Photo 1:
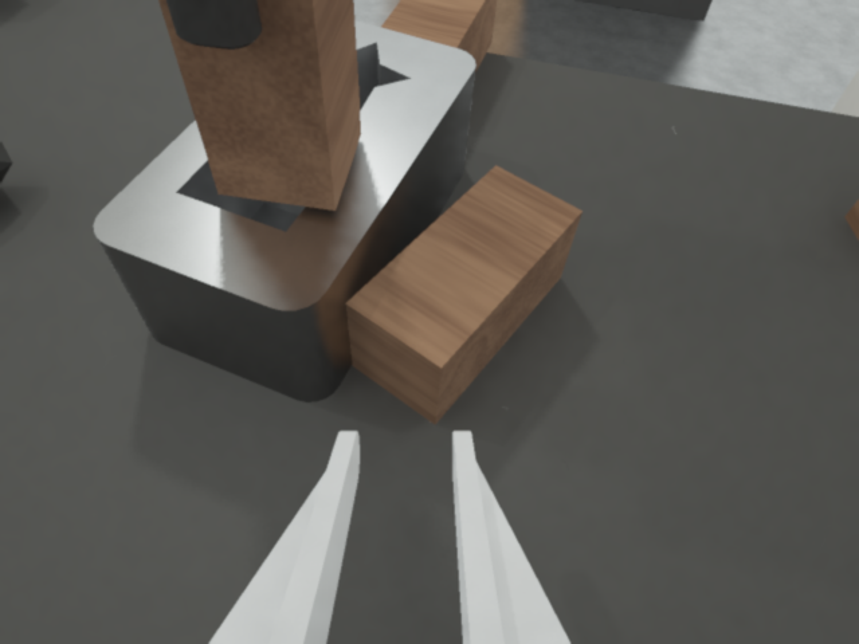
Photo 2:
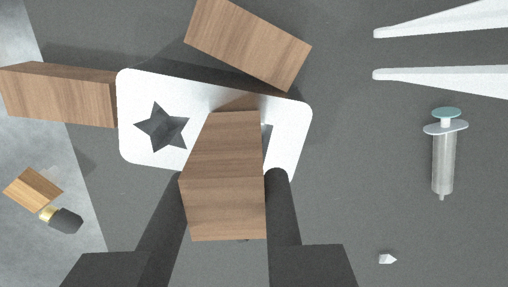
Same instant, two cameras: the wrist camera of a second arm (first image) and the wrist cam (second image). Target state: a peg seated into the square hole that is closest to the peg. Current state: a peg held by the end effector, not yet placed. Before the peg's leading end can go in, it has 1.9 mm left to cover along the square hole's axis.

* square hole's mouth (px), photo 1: (263, 172)
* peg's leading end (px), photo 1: (293, 162)
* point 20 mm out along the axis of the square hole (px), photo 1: (252, 121)
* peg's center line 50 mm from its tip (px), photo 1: (268, 15)
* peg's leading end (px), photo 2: (236, 134)
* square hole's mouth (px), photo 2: (243, 143)
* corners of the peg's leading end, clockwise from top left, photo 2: (208, 112), (260, 110), (262, 154), (215, 157)
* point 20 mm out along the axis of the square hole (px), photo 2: (242, 156)
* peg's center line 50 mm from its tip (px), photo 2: (231, 170)
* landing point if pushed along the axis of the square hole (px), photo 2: (236, 133)
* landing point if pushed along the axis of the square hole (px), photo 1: (294, 167)
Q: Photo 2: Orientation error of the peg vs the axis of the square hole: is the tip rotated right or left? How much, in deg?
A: 0 deg
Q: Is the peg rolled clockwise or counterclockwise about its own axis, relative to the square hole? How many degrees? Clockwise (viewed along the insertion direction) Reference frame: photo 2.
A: counterclockwise, 14 deg
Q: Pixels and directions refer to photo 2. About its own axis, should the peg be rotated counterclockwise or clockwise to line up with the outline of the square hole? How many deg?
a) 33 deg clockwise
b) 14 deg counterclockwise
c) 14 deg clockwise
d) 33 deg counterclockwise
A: c
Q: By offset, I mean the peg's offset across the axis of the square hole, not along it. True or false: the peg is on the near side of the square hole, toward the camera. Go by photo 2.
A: True
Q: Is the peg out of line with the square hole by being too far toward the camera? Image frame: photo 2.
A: Yes
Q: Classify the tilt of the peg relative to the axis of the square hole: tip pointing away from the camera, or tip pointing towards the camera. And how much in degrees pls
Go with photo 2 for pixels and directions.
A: 0 deg
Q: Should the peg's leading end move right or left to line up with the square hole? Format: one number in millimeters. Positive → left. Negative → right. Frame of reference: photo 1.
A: 10
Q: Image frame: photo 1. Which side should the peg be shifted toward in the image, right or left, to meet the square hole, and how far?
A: Left, 10 mm
